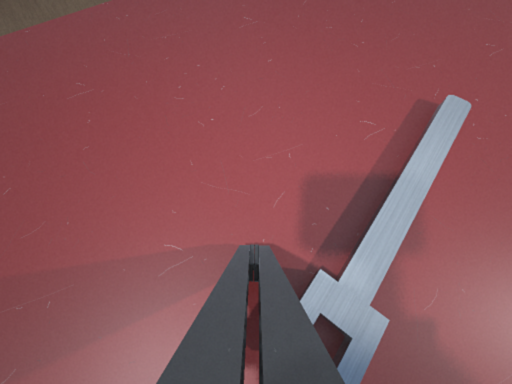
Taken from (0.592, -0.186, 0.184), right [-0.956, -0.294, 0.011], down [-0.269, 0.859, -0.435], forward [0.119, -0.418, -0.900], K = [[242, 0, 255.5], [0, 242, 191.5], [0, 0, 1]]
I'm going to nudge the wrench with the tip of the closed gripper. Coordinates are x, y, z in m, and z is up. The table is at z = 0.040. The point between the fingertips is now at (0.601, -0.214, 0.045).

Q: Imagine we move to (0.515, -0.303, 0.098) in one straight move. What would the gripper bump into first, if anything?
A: Nothing
